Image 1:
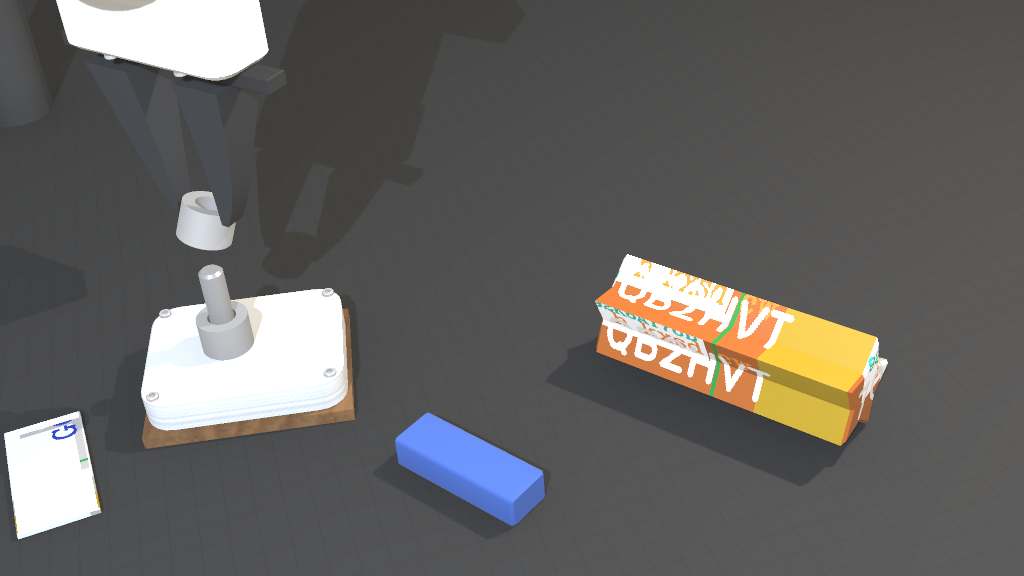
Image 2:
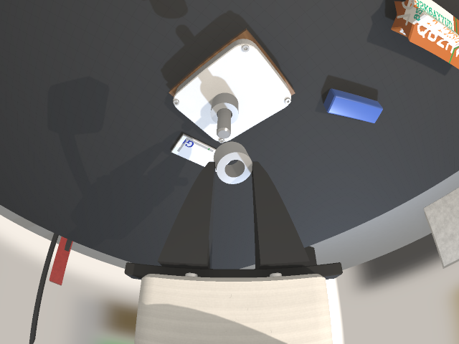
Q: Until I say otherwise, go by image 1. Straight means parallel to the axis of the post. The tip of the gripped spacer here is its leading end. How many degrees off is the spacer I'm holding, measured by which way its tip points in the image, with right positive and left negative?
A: -21°
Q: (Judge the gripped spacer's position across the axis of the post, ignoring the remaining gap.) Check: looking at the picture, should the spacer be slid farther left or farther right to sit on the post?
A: Farther left
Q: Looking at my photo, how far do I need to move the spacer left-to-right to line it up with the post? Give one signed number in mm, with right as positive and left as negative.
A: -0.8 mm
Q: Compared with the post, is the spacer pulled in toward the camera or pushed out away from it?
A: Pulled in
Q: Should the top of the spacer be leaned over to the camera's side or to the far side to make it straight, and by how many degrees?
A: To the camera's side, 3 degrees.
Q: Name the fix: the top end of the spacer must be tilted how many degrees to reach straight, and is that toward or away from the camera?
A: 3 degrees toward the camera
